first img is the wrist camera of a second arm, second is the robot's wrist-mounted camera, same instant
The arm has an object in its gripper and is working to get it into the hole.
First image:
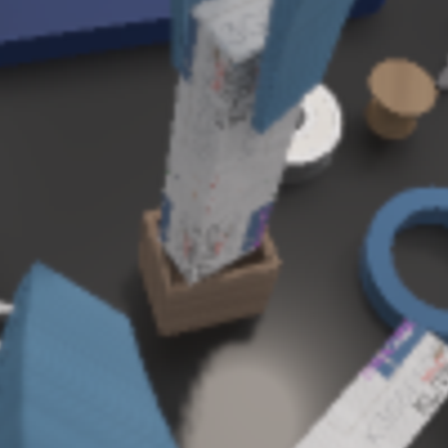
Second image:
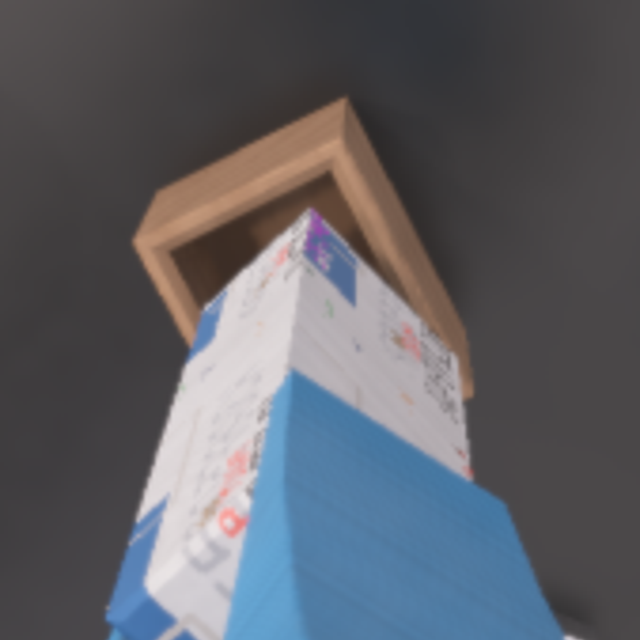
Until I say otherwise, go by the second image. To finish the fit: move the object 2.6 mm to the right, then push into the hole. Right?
No. That move goes the wrong way. Turn the object 16.8° clockwise, as seen from its back end. Shift the object 2.6 mm to the left. Then guide it straight in.

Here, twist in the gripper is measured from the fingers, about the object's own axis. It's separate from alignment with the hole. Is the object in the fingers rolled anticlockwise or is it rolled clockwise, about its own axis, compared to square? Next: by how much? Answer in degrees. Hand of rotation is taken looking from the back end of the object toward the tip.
12.2° clockwise

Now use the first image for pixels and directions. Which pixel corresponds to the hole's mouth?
[211, 238]

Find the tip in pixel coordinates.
[208, 243]

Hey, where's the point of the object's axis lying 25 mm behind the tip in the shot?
[221, 188]

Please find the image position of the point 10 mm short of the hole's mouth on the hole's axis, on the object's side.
[216, 218]

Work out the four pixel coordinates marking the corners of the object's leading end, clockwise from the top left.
[161, 241], [225, 207], [255, 246], [191, 281]

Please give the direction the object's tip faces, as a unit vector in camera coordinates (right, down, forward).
[-0.01, 0.50, 0.86]

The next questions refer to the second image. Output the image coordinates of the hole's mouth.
[304, 320]

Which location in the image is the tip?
[330, 331]

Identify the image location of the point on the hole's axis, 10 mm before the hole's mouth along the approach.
[301, 345]

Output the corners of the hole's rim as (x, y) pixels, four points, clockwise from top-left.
[166, 253], [330, 171], [440, 385], [279, 463]

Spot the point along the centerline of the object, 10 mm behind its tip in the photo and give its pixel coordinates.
[328, 357]

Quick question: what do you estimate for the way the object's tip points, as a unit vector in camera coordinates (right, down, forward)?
[0.02, -0.27, 0.96]

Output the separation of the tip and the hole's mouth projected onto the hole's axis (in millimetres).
1.9

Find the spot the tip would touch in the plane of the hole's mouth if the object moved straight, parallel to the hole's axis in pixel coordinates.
[331, 326]

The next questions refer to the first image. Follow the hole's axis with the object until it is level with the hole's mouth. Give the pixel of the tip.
[207, 247]
